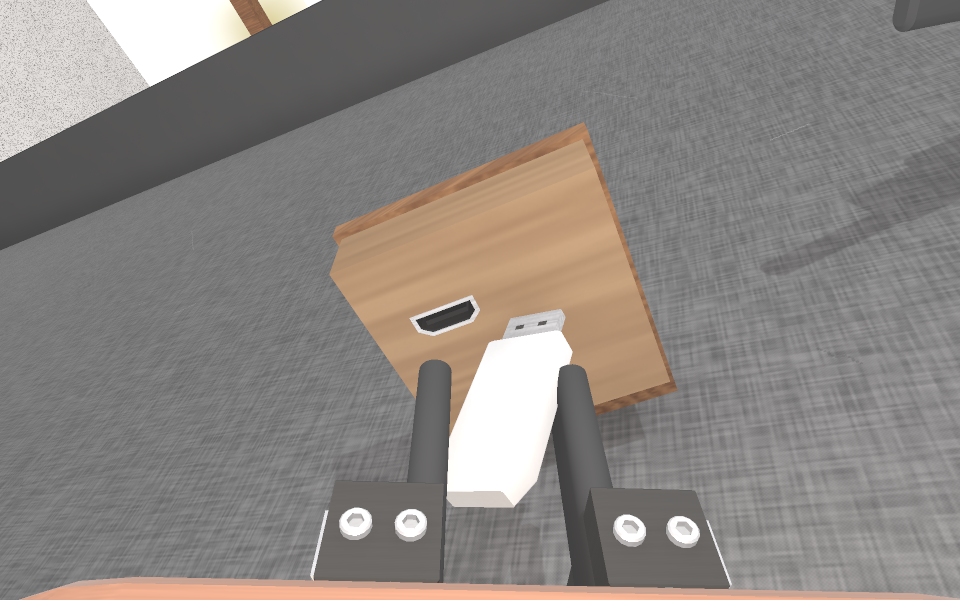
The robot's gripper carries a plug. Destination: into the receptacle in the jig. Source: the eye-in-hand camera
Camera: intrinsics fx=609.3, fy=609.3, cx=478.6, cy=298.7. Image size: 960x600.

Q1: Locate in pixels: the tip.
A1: [539, 319]

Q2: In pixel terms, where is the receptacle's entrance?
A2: [446, 317]

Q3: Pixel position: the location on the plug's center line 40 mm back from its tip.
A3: [491, 457]

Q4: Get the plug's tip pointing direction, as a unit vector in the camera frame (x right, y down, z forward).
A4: [0.30, -0.66, 0.69]

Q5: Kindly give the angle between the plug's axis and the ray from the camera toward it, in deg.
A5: 46 deg

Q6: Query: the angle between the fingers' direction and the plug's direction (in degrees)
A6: 21 deg

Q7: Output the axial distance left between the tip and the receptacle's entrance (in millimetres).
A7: 2.6 mm

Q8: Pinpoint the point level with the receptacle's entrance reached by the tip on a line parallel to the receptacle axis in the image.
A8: [538, 313]

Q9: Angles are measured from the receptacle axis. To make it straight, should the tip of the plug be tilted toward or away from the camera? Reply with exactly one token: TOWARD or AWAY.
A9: AWAY

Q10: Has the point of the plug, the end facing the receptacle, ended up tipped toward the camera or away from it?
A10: Toward the camera

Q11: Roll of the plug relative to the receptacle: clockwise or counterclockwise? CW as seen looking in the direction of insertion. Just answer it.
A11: Counterclockwise

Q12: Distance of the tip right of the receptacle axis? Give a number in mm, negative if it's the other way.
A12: 22.6

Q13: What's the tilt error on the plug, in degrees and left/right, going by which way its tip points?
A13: 19° right

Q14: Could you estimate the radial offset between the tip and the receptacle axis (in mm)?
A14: 22.6 mm
